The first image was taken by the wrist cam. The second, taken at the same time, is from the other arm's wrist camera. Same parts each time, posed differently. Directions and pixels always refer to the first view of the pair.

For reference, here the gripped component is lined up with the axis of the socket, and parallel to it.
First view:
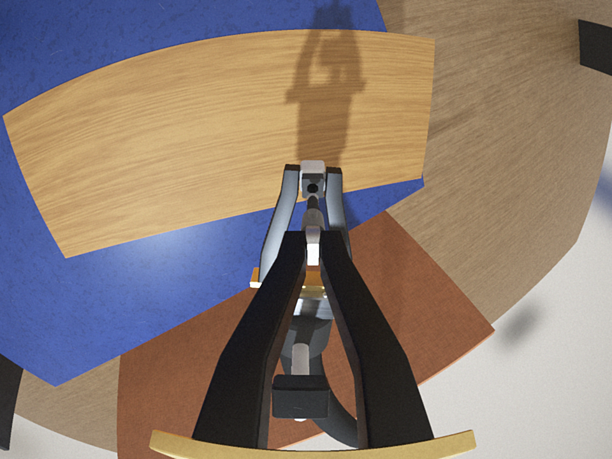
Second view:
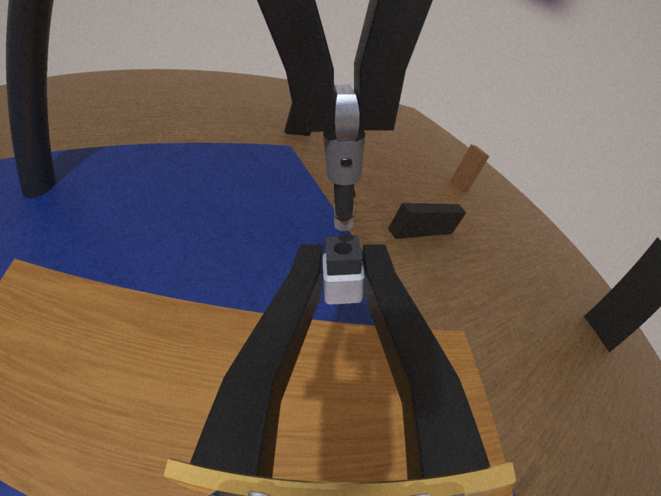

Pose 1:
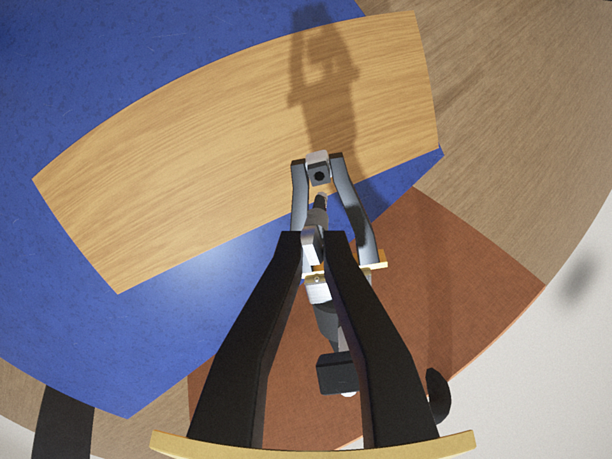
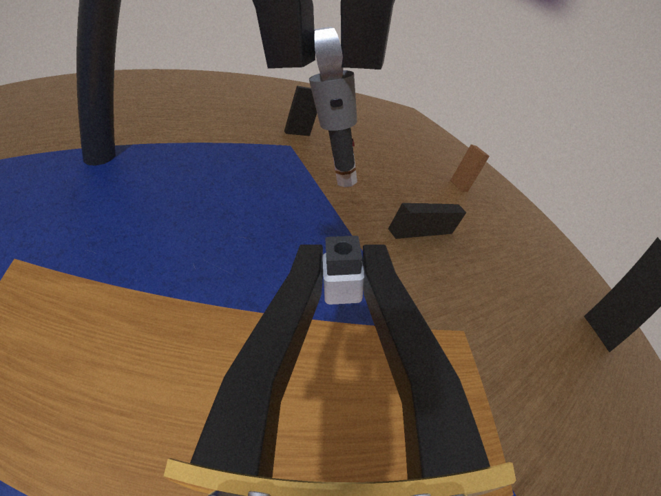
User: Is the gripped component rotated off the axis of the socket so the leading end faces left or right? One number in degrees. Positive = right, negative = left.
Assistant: 7.3
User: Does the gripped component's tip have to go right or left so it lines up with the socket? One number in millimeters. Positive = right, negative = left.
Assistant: -0.9
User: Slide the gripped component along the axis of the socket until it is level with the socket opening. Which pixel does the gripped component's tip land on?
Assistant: x=320, y=174
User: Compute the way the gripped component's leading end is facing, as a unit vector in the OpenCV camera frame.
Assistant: [0.14, -0.62, 0.77]
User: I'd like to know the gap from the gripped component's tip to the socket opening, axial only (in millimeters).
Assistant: 28.8 mm

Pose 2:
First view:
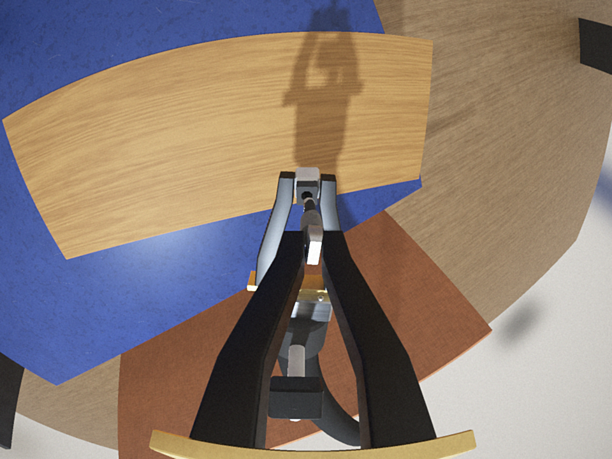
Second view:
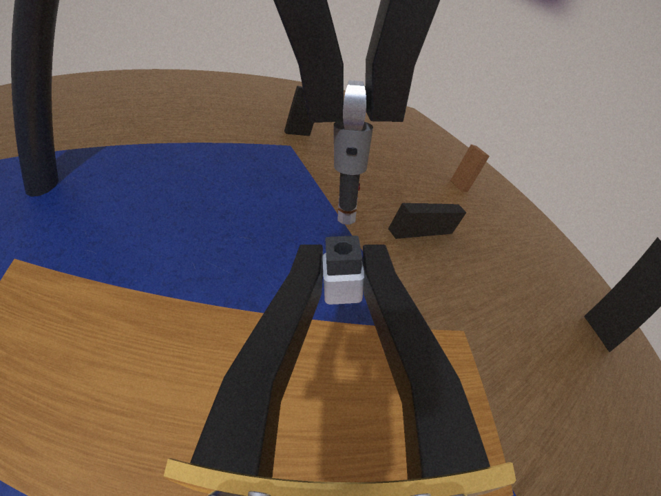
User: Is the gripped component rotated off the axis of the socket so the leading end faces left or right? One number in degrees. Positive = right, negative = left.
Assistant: -3.1
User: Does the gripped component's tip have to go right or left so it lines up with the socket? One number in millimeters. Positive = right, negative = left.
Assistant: -1.3
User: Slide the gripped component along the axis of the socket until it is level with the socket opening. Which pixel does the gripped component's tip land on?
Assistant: x=309, y=192
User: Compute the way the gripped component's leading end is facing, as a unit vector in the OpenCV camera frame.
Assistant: [-0.04, -0.54, 0.84]
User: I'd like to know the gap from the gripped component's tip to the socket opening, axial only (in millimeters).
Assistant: 11.6 mm

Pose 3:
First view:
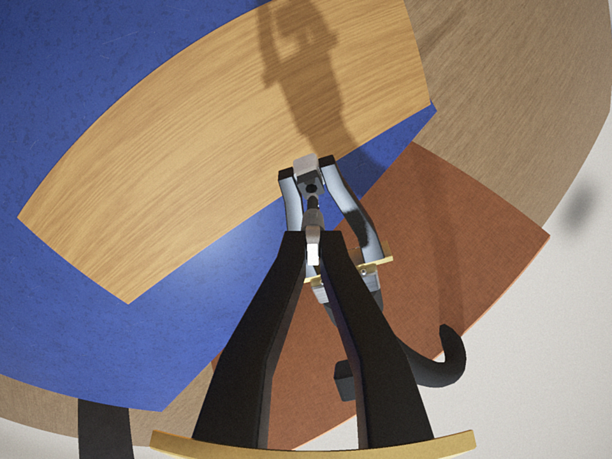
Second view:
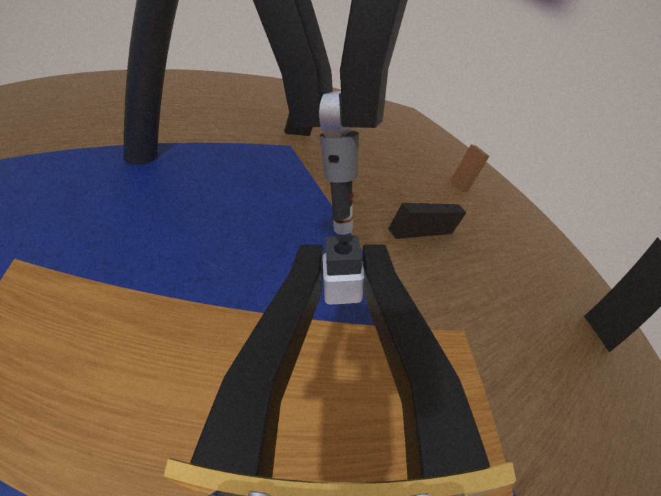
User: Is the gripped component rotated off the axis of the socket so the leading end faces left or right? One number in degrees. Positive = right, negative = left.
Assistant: 4.2
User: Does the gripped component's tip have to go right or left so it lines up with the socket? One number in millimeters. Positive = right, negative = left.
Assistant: 0.0
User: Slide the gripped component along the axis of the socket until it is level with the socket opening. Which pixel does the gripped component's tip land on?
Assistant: x=311, y=188
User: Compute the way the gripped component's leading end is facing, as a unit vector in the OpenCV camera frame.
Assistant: [0.02, -0.60, 0.80]
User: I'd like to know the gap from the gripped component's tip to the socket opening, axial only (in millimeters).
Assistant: 8.7 mm

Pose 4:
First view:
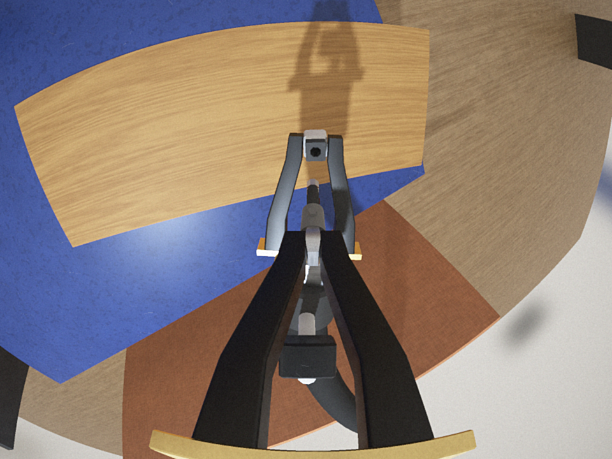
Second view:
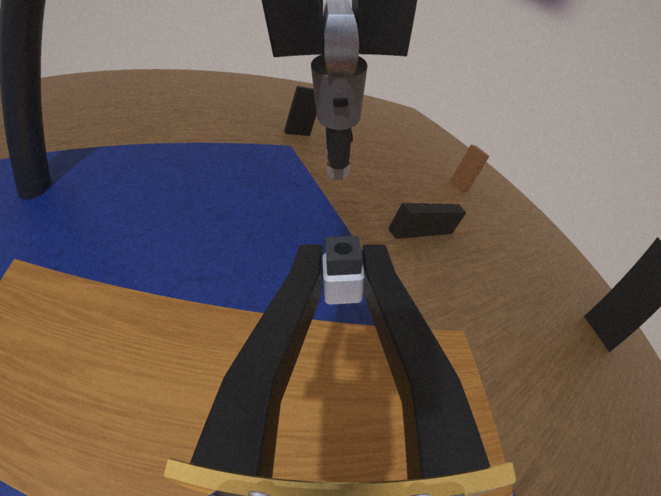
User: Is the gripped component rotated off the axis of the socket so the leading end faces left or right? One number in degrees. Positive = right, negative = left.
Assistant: 0.4
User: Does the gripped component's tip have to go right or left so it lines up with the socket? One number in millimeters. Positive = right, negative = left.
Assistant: 2.2
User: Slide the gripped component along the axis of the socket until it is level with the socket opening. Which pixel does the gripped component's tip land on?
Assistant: x=312, y=158
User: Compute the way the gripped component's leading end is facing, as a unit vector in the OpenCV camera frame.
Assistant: [0.01, -0.80, 0.61]
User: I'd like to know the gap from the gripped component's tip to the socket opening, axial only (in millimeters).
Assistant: 35.9 mm
